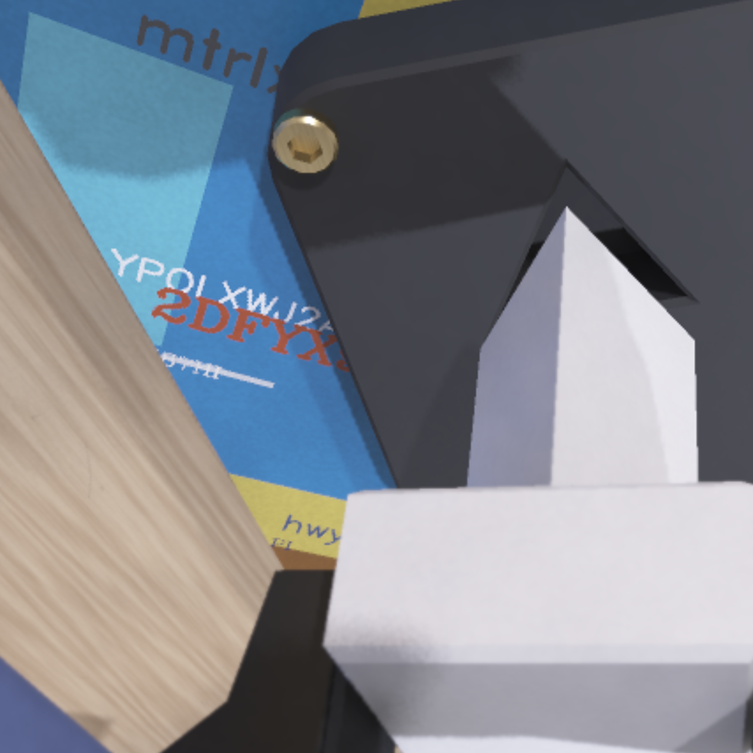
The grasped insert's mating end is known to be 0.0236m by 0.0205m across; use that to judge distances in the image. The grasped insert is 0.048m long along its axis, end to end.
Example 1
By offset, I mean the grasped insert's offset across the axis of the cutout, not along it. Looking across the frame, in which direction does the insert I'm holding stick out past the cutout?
To the left.

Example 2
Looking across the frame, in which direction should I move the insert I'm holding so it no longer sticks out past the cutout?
To the right.

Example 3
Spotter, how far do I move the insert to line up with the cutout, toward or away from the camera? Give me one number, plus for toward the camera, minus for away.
-10.3 mm

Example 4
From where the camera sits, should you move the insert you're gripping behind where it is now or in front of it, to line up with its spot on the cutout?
Behind

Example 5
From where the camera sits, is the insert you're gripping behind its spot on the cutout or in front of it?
In front

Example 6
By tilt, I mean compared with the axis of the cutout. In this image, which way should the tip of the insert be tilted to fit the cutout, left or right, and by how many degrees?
Left, 8.4 degrees

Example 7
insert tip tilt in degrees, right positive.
8.4

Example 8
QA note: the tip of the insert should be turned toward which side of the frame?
Left

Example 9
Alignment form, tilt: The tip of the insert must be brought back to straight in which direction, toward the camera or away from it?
The tip must be brought back 8.0° away from the camera.

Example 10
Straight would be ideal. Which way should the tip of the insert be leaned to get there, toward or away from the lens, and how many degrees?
Away from the lens, 8.0°

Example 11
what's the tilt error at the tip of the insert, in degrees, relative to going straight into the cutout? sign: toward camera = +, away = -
+8.0°

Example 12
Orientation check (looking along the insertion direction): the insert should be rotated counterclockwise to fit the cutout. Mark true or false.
True

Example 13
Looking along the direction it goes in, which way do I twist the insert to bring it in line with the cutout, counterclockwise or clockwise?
Twist it 1.6° counterclockwise.
